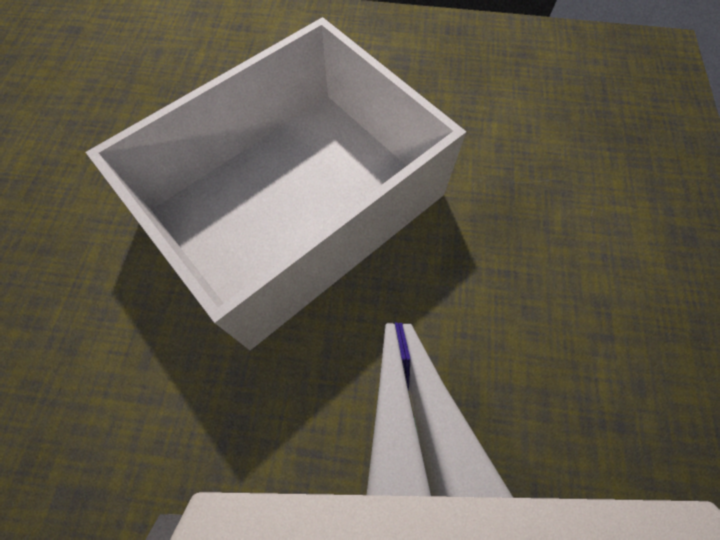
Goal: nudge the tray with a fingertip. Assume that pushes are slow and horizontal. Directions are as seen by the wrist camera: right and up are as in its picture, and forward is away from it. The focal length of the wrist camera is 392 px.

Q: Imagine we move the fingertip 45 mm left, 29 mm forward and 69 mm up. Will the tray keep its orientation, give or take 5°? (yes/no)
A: yes

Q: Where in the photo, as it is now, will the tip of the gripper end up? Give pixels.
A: (299, 184)

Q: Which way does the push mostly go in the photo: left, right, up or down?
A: up

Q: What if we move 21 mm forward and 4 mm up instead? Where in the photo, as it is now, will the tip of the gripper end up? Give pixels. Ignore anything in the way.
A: (393, 320)

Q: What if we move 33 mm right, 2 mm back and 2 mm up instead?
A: (479, 331)

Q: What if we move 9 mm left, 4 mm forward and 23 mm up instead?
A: (376, 279)

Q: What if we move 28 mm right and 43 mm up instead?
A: (467, 230)

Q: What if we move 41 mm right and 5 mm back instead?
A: (502, 338)

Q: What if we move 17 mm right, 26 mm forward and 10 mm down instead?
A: (428, 349)
